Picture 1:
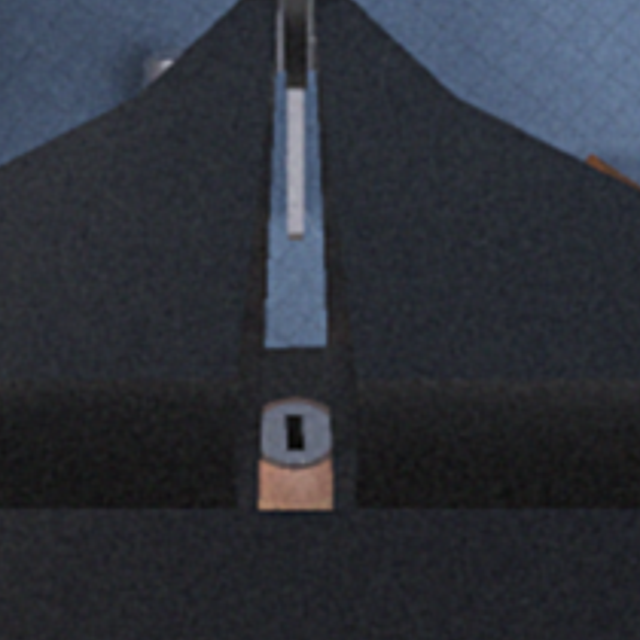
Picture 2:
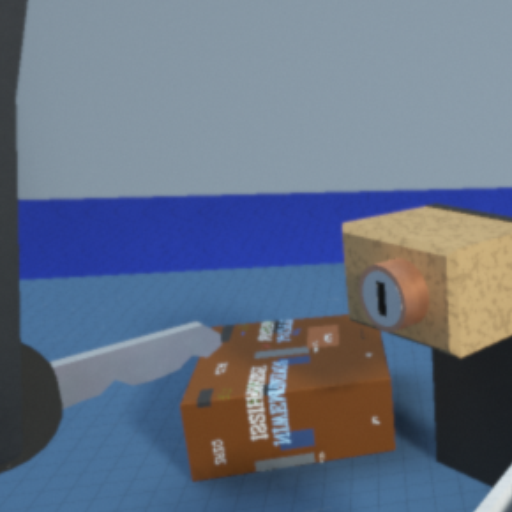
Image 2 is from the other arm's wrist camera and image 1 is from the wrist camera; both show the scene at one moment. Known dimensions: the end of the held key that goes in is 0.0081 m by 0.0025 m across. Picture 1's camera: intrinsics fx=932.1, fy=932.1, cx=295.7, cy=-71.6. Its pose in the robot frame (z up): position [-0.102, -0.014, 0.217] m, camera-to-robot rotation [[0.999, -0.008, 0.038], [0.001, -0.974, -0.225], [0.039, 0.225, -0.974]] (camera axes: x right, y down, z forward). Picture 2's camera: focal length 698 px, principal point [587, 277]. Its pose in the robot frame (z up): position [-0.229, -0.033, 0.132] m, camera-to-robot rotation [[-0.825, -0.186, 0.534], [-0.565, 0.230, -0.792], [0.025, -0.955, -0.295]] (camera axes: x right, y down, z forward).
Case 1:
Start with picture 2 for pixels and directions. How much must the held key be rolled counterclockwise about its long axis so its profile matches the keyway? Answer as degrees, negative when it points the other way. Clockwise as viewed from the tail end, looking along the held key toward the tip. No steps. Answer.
2
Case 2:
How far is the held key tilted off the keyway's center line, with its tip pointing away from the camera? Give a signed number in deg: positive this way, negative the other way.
0
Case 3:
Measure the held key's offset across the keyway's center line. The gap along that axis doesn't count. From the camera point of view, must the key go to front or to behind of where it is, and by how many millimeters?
To behind, 1.1 mm
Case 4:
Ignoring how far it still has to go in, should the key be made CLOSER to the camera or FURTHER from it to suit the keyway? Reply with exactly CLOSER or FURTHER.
FURTHER
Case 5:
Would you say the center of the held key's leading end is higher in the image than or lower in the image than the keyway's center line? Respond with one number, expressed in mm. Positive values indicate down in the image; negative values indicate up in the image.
-2.5
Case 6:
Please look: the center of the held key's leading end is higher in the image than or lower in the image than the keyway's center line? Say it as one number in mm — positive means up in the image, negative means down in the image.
2.5
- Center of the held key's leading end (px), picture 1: [295, 236]
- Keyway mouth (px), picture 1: [294, 432]
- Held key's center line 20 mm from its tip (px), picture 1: [295, 124]
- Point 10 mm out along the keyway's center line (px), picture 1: [294, 383]
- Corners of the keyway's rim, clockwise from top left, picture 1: [285, 414], [302, 414], [305, 451], [286, 451]
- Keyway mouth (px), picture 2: [381, 299]
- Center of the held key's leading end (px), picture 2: [217, 337]
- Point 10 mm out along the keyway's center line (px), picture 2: [347, 309]
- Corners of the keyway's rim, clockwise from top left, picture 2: [376, 280], [385, 283], [387, 317], [378, 314]
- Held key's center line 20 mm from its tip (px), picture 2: [105, 371]
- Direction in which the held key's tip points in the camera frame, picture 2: [0.57, -0.23, 0.79]
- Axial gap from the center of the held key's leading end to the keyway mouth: 40.6 mm
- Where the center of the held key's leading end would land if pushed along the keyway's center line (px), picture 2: [381, 288]
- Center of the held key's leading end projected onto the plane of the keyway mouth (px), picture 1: [295, 444]
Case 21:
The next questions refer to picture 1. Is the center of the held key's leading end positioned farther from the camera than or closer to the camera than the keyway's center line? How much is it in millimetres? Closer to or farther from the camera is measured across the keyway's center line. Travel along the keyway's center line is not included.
2.8 mm closer
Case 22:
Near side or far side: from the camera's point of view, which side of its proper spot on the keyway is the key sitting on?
Near side
